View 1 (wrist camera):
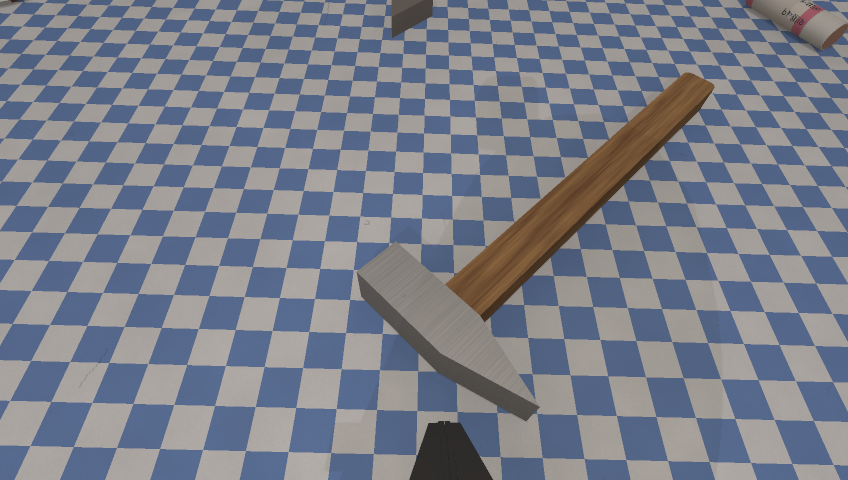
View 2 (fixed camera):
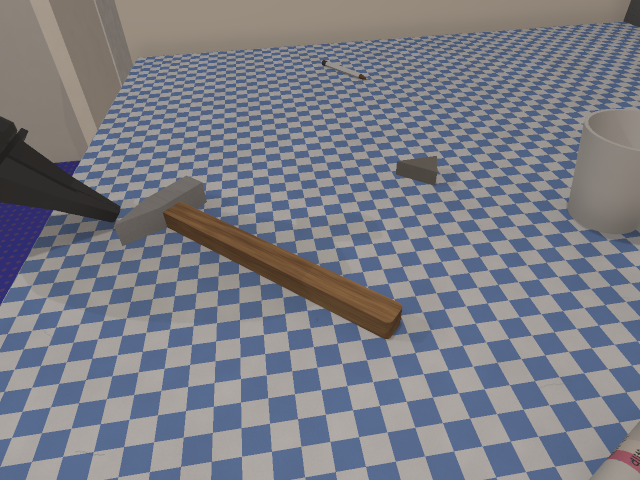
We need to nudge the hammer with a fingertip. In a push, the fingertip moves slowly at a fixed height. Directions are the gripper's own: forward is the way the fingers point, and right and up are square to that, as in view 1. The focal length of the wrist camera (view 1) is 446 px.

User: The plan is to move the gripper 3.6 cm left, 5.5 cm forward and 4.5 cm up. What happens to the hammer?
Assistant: It slides, and turns clockwise by about 10° (seen from above).
